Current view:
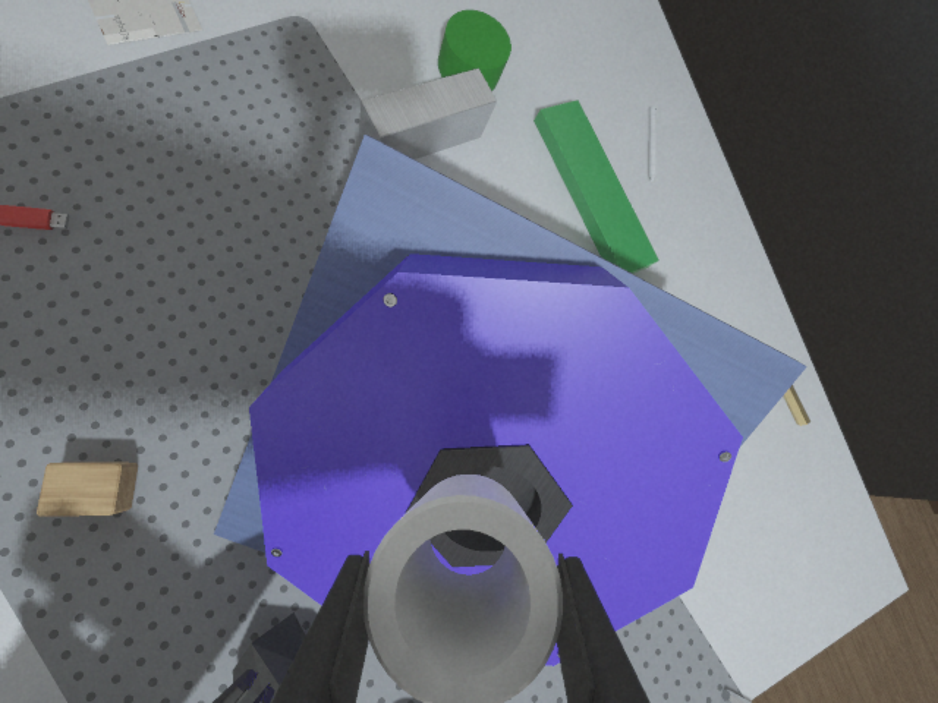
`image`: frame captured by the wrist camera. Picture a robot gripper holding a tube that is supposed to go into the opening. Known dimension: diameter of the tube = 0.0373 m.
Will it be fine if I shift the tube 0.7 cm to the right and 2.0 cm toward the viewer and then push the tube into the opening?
Not yet. That move goes the wrong way. Tilt the tube's tail end 33° away from the viewer, pivoting on its leading end. Move the tube 0.7 cm to the right and 2.0 cm away from the viewer. Then guide it straight in.
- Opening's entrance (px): [488, 510]
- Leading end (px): [468, 533]
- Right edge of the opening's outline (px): [541, 509]
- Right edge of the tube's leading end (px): [525, 531]
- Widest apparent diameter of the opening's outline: 105 px
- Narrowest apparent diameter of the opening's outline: 84 px
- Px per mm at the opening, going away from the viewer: 2.0
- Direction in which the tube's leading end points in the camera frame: [0.02, 0.19, 0.98]
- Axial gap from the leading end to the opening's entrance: 3.3 cm
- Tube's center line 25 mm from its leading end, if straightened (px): [468, 599]
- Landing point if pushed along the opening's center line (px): [468, 471]
